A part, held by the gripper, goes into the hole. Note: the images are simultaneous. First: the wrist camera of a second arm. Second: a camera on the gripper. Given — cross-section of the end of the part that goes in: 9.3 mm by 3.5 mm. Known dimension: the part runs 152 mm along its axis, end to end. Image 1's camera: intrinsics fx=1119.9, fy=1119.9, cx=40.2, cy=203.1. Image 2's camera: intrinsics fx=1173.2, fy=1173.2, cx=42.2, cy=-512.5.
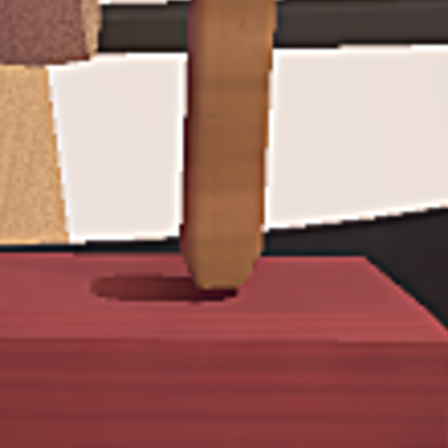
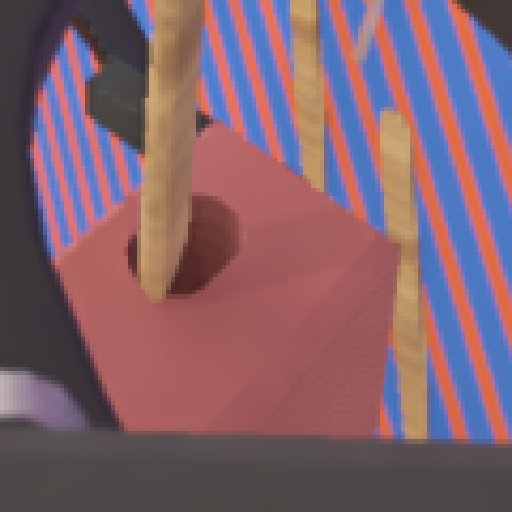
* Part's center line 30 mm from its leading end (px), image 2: (176, 58)
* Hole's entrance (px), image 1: (161, 288)
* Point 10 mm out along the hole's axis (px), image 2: (191, 173)
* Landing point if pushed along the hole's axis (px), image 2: (160, 282)
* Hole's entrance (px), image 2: (186, 242)
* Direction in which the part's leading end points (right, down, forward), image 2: [-0.03, 0.97, 0.24]
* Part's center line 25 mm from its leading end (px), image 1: (230, 46)
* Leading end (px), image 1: (219, 284)
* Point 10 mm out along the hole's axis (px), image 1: (164, 194)
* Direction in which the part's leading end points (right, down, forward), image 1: [-0.01, 0.98, 0.19]
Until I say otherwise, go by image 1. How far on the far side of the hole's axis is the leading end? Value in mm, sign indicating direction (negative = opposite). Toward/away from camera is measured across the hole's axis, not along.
2.2
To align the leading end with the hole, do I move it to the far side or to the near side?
Near side
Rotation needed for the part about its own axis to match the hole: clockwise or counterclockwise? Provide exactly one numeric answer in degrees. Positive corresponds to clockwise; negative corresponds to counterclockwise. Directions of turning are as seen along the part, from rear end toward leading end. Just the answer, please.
17
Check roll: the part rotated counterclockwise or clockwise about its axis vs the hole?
Counterclockwise
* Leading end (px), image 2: (160, 281)
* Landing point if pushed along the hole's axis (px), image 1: (219, 285)
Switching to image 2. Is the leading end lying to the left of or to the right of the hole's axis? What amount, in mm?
Left, 2.6 mm
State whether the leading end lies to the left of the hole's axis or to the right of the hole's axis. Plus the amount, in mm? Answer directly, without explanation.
Left, 2.6 mm
